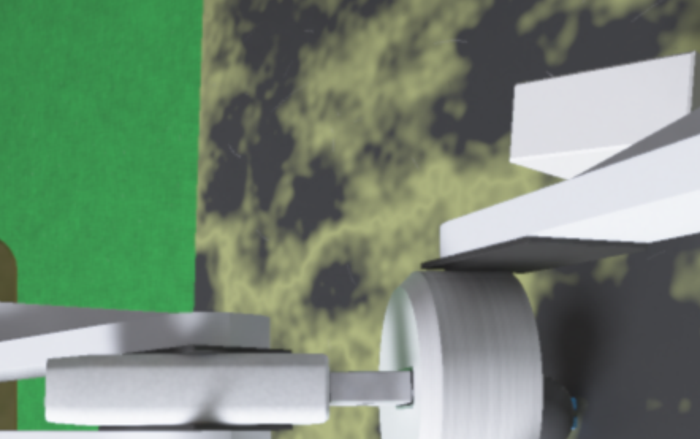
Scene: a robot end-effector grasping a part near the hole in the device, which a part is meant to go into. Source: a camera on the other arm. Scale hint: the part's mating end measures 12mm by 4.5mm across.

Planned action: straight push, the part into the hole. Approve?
Yes. It's lined up and straight, so push it straight in.

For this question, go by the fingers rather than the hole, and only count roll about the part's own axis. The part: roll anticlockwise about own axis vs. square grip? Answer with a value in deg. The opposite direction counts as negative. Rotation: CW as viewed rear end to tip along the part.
1

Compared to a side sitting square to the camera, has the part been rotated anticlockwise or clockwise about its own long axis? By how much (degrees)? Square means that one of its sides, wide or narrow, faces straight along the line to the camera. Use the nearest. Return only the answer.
anticlockwise, 3°
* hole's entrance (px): (404, 388)
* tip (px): (403, 388)
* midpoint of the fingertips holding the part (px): (245, 388)
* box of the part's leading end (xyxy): [395, 370, 412, 405]
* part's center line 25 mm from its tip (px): (236, 389)
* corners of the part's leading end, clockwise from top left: (395, 376), (412, 370), (412, 402), (395, 405)
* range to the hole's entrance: 14.7 cm
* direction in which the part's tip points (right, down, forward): [1.00, -0.01, 0.03]

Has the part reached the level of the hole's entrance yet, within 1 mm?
yes
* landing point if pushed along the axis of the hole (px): (404, 388)
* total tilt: 0°
